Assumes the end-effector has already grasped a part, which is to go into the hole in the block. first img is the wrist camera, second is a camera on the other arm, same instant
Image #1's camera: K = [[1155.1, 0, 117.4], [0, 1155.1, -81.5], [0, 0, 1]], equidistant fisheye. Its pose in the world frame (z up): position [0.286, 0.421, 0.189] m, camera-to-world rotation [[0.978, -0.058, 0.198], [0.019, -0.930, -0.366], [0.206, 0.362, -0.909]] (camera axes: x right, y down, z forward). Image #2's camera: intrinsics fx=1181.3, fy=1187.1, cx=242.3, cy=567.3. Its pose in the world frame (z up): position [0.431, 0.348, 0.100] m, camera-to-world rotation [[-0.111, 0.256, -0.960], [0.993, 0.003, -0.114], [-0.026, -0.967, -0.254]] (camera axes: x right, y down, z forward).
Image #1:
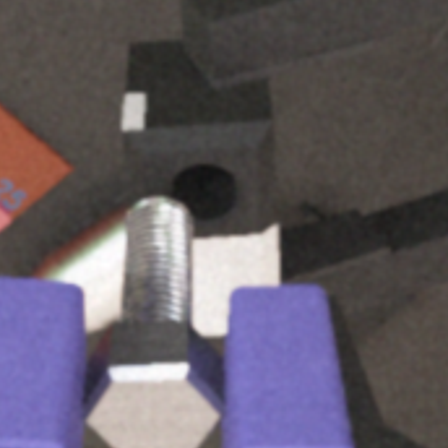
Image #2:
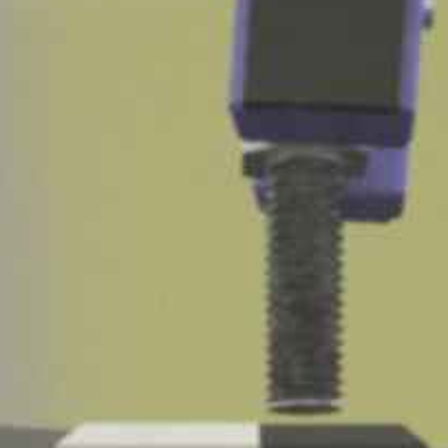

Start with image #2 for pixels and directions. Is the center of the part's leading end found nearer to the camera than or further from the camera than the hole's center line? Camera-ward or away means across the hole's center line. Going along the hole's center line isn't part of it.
Further
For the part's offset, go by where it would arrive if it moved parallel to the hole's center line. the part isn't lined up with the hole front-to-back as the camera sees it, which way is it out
back, away from the camera
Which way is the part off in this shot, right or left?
It's off to the left.
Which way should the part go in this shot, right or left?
It should go right.
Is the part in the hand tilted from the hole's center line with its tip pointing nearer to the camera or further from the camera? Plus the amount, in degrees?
0°
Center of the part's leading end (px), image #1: (159, 223)
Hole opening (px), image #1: (203, 195)
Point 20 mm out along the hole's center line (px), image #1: (206, 307)
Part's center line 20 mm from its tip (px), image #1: (155, 338)
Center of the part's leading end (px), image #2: (304, 411)
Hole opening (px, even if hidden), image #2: (325, 431)
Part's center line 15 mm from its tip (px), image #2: (304, 258)
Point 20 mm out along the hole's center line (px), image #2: (325, 219)
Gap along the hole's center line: 2.6 mm
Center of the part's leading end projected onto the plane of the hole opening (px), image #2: (304, 437)
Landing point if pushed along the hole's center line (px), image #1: (159, 210)
